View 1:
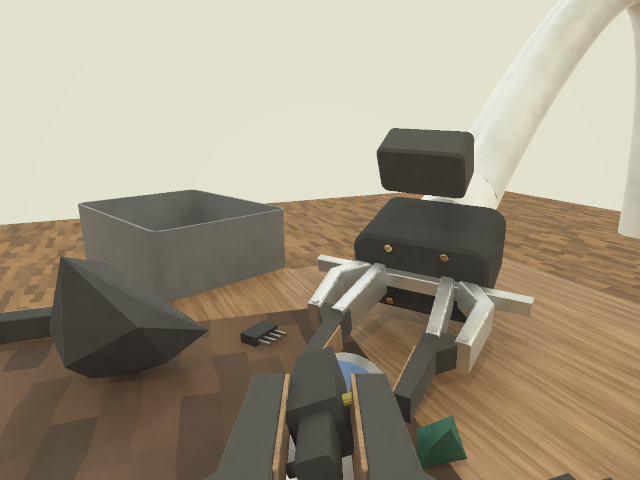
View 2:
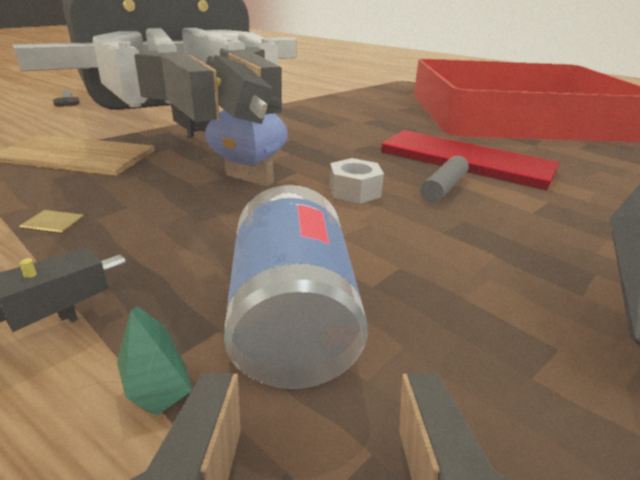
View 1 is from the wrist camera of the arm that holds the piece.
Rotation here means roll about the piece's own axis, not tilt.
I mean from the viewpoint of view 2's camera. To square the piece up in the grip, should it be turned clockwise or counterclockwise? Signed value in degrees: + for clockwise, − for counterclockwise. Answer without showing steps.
-19

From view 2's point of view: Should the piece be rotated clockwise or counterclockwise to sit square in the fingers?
counterclockwise

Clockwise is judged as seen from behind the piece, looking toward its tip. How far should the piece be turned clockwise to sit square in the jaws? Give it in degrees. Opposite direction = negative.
19

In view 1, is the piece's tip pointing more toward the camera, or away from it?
away

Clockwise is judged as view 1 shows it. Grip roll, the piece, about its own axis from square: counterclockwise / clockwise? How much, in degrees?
19 deg counterclockwise
